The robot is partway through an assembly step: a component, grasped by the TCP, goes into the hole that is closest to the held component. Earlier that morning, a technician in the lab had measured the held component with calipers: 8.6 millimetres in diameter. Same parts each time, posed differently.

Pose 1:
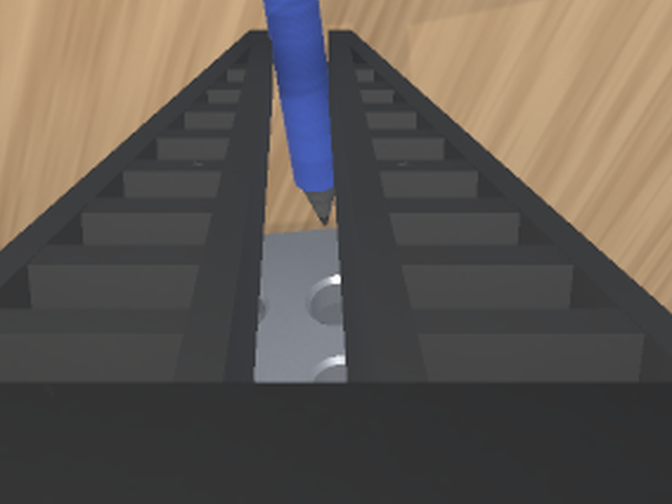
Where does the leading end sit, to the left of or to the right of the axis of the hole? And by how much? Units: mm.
Left, 0.3 mm
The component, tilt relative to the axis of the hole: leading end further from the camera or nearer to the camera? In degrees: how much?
0°
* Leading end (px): (325, 224)

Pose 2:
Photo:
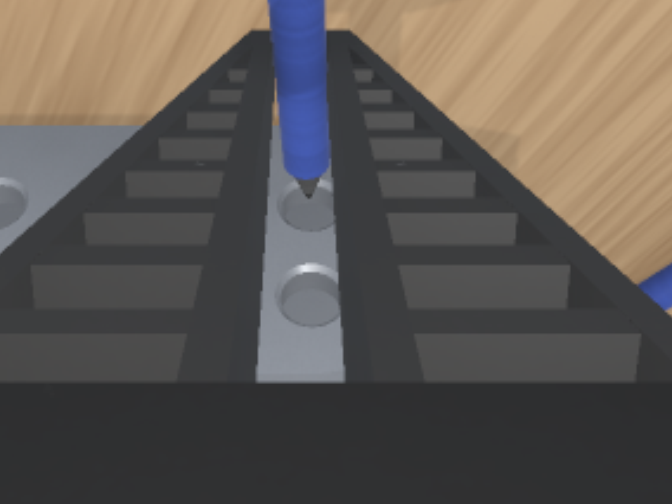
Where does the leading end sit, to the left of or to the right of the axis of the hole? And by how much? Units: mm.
Left, 0.3 mm
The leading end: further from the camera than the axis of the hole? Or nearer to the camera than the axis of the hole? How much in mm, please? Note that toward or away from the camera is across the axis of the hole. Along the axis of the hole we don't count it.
Further, 1.5 mm
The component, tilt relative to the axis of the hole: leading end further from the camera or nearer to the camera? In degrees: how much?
Further, 4°
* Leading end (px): (309, 197)

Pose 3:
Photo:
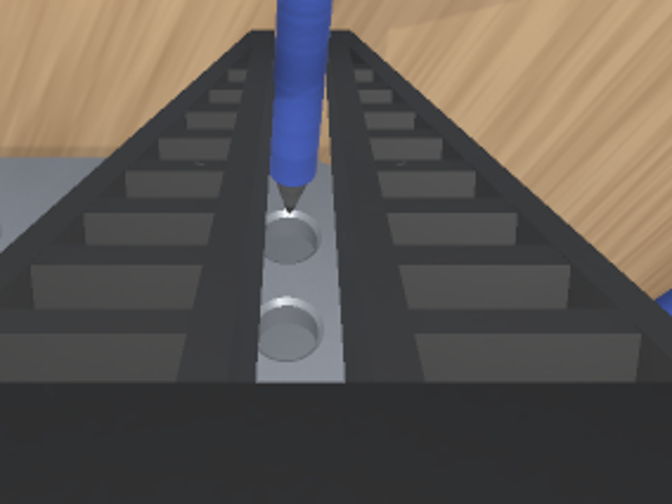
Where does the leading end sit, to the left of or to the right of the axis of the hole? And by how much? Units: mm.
Right, 0.4 mm
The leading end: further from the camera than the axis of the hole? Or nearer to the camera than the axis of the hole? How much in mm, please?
Further, 2.8 mm
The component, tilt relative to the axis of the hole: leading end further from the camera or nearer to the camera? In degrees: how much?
Nearer, 1°
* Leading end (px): (289, 212)

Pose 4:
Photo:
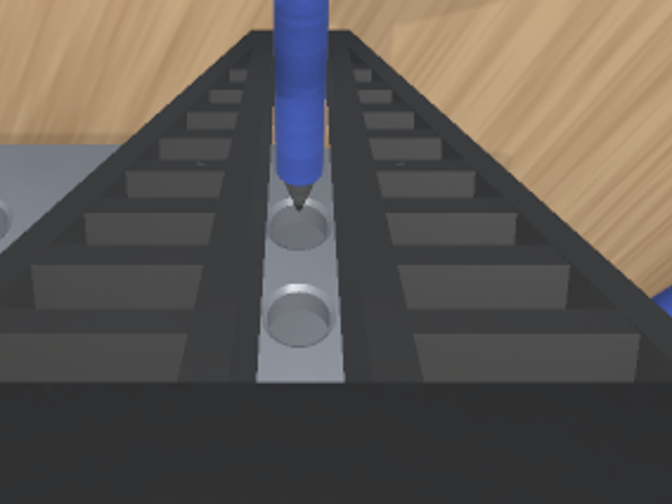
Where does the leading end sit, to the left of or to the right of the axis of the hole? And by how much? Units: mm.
0.0 mm
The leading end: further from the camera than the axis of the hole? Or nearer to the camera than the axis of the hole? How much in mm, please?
Further, 2.2 mm
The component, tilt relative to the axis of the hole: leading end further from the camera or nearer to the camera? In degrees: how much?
0°
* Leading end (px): (299, 209)

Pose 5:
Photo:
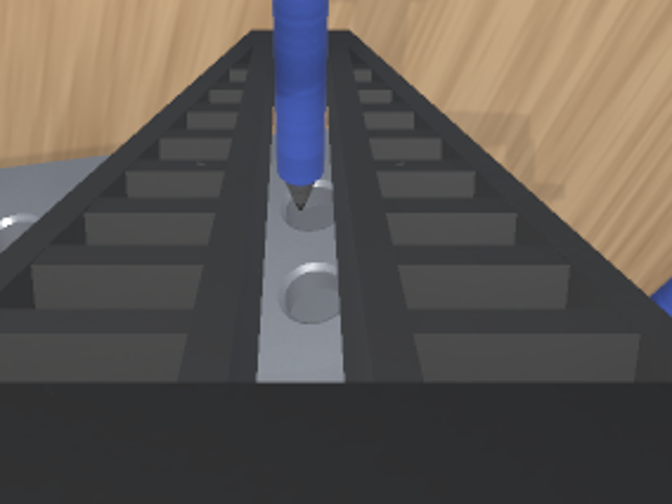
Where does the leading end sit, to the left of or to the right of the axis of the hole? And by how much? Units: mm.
Left, 2.5 mm
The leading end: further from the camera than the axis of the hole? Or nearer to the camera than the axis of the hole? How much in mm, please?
Nearer, 1.7 mm
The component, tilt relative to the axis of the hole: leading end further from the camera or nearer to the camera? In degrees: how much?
Further, 2°
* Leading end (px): (300, 209)

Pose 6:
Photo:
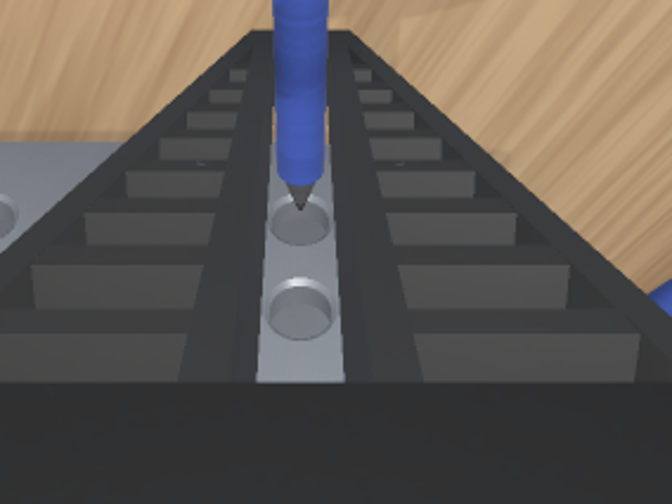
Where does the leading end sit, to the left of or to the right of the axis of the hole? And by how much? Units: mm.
0.0 mm
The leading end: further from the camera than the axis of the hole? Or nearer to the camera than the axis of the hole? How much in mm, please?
0.0 mm
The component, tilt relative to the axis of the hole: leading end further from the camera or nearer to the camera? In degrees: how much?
0°
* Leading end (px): (300, 209)

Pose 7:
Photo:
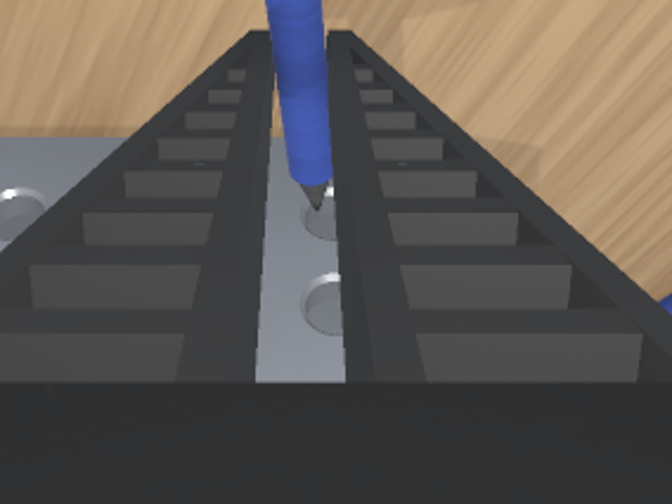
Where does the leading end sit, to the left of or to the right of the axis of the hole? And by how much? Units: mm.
Left, 3.1 mm
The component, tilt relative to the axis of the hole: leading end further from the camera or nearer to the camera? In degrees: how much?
0°
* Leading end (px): (317, 209)

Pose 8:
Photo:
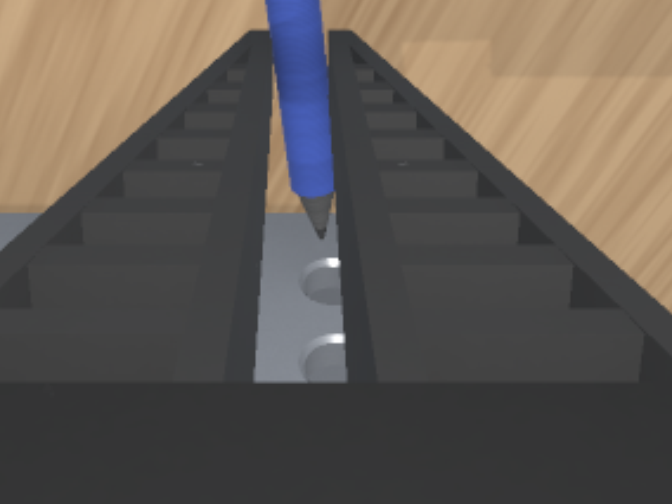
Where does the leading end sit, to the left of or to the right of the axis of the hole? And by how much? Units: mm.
Left, 2.2 mm
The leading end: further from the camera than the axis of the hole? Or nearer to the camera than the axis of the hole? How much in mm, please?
Nearer, 1.6 mm
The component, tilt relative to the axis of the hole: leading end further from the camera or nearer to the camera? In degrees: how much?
Nearer, 4°
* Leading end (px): (321, 238)
